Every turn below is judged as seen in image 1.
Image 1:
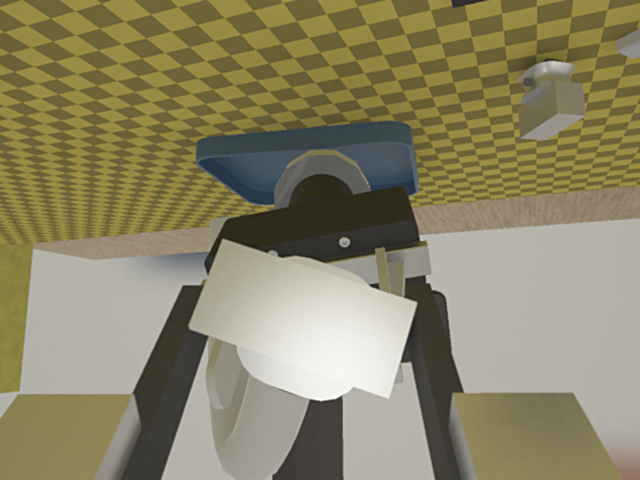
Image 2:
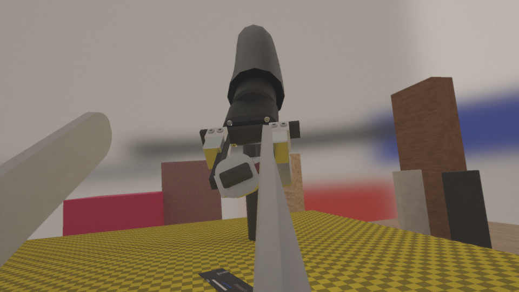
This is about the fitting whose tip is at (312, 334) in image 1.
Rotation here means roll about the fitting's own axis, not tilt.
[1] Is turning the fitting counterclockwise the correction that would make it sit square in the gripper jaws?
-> Yes
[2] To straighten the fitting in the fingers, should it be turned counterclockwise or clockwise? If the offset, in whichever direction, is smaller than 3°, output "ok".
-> Counterclockwise
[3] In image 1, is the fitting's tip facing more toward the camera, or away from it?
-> Away
